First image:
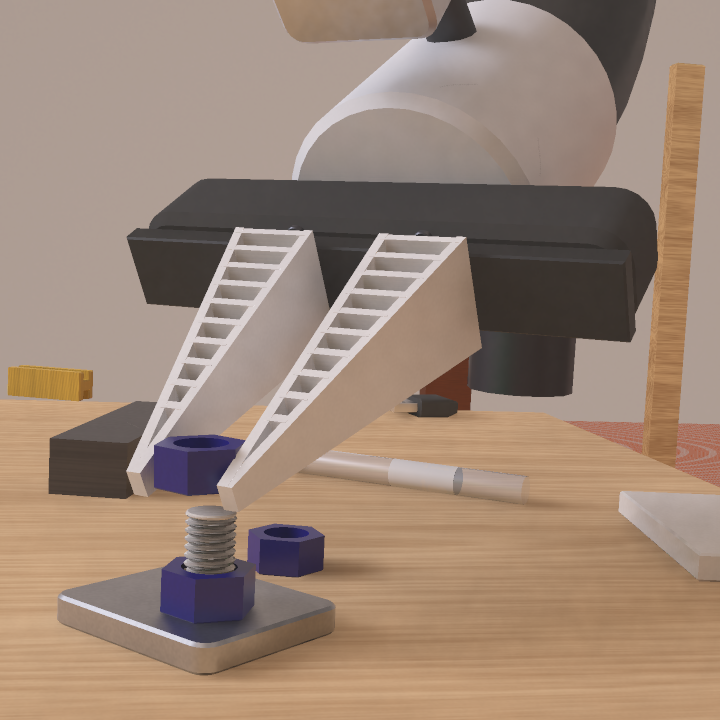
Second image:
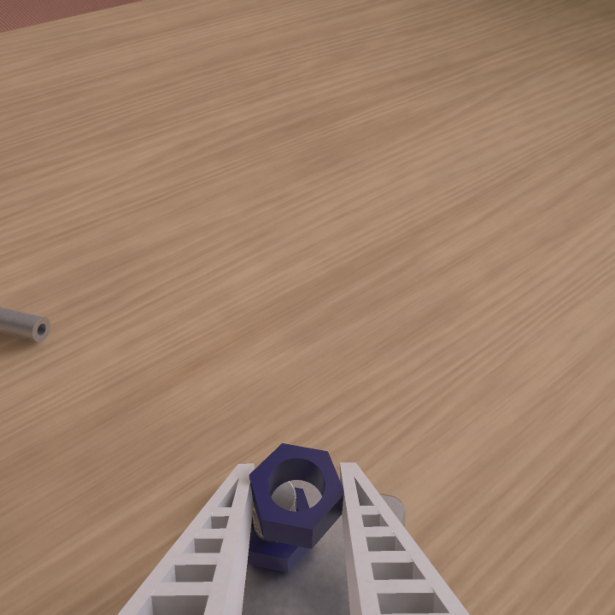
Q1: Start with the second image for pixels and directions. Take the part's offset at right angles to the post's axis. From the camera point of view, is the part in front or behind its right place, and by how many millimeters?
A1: In front, 4.1 mm
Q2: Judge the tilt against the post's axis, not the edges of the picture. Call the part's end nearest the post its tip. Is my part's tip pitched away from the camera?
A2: No.
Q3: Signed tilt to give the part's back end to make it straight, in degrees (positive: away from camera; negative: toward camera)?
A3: -2°
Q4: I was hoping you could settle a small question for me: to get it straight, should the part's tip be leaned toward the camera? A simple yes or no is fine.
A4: No
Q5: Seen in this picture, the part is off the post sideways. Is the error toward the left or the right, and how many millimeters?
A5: Toward the right, 4.7 mm
